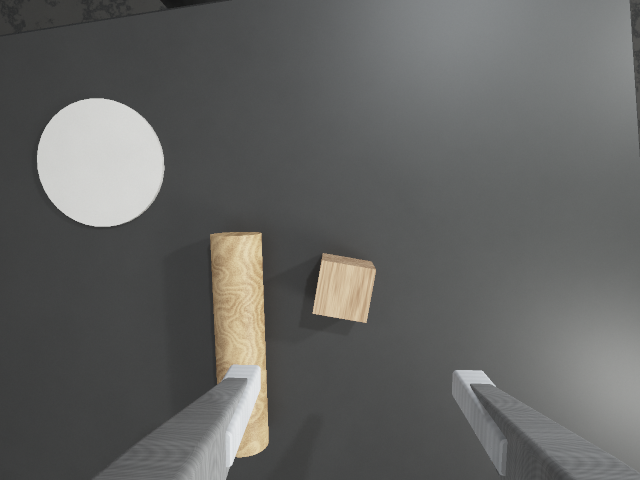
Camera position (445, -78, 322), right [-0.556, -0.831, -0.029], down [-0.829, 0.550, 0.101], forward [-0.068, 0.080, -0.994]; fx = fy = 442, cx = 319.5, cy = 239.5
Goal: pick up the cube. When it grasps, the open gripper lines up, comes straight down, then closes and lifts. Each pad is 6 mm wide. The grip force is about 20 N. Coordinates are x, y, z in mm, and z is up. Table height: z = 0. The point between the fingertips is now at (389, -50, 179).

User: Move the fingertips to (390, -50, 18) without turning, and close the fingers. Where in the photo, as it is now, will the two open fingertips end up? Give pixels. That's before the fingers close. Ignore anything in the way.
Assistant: (297, 281) and (389, 283)

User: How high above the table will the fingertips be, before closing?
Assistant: 18 mm

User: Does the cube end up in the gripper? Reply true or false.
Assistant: true

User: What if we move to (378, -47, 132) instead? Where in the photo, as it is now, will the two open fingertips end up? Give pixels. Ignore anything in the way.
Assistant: (285, 358) and (430, 362)

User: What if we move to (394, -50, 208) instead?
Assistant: (232, 408) and (470, 414)

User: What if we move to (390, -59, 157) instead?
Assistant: (287, 341) and (455, 345)

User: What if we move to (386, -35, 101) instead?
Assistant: (264, 336) and (389, 339)

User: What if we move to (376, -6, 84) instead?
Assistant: (237, 368) and (351, 371)

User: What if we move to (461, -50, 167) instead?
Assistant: (151, 200) and (333, 203)
